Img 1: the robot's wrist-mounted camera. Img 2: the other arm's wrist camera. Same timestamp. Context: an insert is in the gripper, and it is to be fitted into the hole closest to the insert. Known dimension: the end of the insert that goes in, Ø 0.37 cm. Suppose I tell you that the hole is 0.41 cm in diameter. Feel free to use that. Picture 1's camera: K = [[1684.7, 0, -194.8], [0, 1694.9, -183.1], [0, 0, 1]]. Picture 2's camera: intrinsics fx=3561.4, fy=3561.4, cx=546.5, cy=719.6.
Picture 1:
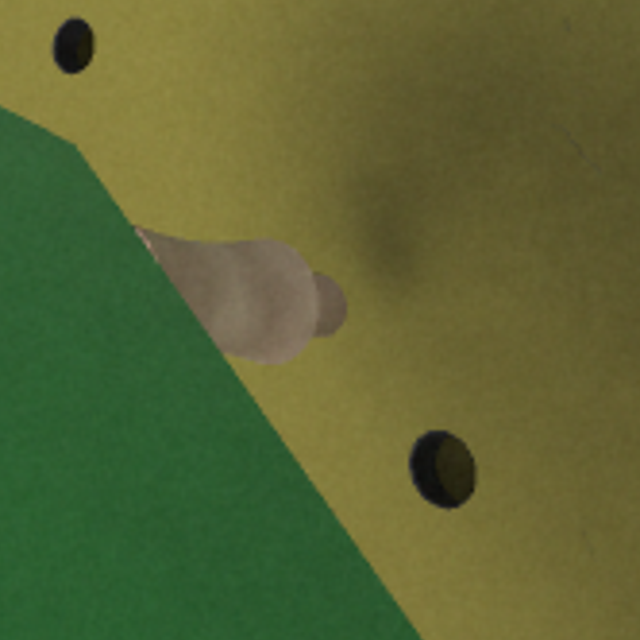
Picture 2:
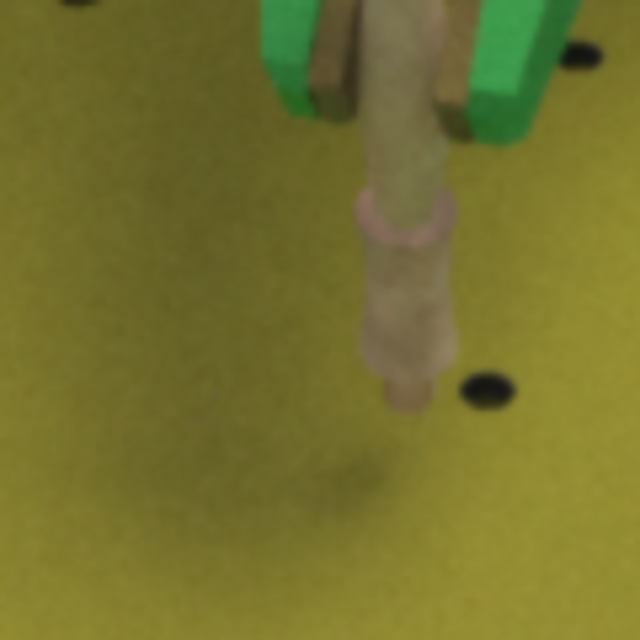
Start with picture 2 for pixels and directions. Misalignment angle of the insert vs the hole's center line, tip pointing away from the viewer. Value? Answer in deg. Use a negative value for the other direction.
2

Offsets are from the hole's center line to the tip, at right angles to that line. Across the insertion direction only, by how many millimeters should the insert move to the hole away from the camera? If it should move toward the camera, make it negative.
+8 mm

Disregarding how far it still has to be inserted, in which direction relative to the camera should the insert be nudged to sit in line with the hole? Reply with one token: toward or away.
away

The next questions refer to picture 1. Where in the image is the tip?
[321, 305]

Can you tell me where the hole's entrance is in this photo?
[442, 469]

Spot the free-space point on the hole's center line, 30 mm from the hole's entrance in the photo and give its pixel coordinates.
[112, 483]

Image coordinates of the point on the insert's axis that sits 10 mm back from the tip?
[215, 296]

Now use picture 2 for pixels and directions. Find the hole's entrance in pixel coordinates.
[487, 390]

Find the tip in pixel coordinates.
[408, 396]

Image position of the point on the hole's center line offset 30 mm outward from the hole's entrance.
[490, 81]

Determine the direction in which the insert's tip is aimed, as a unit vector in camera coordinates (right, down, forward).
[-0.02, 0.62, 0.78]

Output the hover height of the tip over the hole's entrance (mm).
7

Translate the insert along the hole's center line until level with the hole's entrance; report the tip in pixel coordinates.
[409, 462]

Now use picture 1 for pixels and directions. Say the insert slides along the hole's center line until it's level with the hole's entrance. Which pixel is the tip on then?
[385, 309]
